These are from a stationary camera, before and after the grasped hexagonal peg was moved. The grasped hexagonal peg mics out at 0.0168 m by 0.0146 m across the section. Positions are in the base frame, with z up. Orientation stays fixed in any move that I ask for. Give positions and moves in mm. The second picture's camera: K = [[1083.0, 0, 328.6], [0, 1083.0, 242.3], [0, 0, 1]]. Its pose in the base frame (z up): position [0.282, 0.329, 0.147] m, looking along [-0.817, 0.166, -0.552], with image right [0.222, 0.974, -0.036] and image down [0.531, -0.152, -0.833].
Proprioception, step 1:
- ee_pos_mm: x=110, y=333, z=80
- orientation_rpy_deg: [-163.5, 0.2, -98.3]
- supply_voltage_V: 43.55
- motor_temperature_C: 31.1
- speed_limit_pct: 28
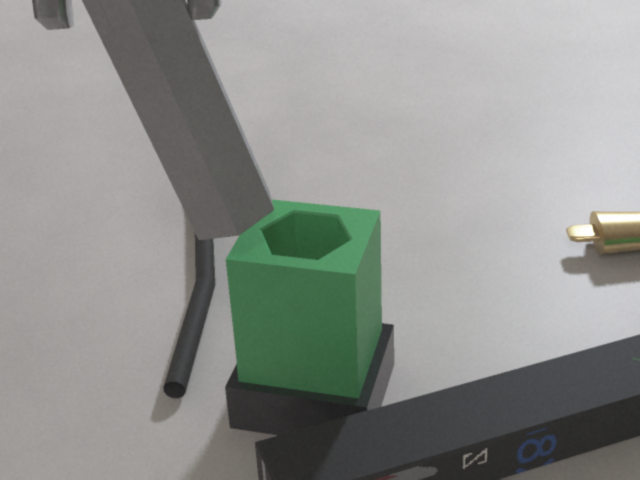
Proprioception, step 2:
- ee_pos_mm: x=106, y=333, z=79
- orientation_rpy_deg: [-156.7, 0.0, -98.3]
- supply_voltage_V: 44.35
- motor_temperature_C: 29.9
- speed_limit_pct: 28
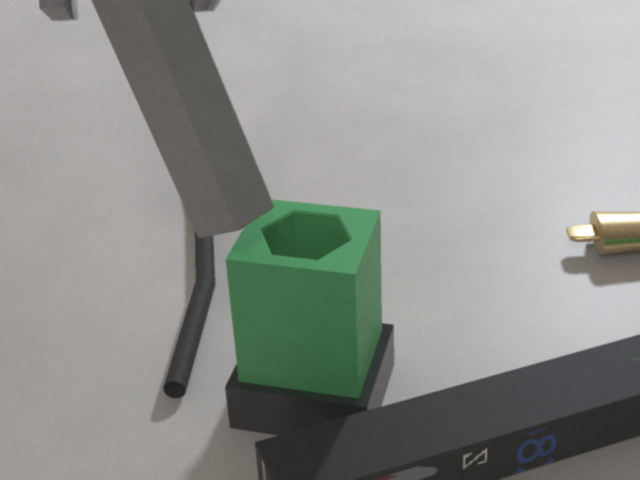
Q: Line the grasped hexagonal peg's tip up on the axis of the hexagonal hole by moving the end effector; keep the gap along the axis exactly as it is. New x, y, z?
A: x=104, y=346, z=79
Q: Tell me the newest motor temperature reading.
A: 29.9 C
